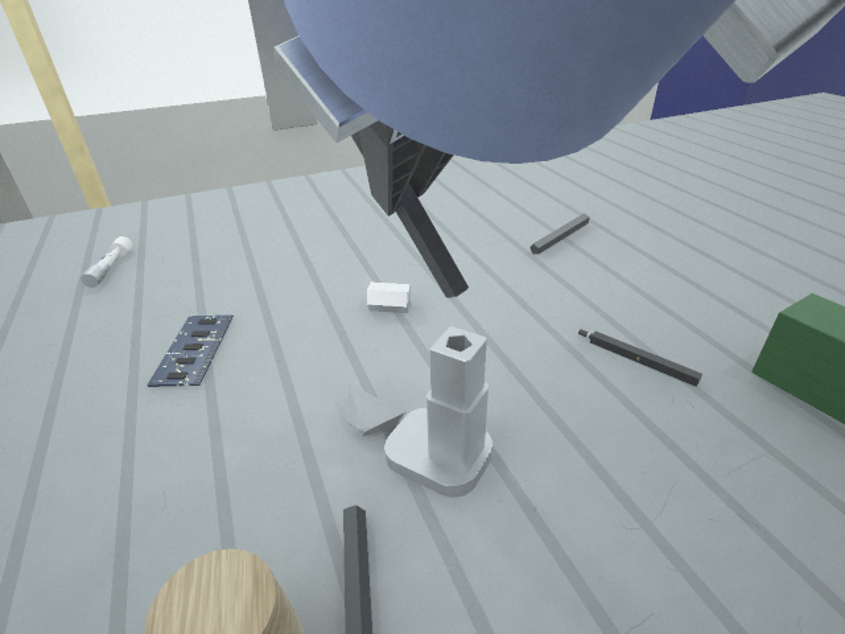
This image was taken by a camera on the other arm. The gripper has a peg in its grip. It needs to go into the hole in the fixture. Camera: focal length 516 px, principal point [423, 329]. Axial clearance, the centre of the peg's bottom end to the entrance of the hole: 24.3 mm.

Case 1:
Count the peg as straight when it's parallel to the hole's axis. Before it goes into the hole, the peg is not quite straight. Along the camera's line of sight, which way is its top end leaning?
Away from the camera

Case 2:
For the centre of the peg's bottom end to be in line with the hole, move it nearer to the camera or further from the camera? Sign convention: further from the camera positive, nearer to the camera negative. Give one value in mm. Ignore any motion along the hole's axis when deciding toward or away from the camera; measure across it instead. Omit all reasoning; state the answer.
-0.1

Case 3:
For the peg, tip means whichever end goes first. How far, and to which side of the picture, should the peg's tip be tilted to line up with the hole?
30° to the left

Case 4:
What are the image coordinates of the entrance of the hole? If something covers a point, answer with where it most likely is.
[458, 342]

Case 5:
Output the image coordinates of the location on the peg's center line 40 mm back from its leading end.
[405, 199]

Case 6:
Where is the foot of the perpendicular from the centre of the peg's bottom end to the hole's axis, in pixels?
[459, 292]

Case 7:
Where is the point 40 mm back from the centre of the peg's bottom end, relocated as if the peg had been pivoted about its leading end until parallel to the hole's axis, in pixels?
[460, 192]
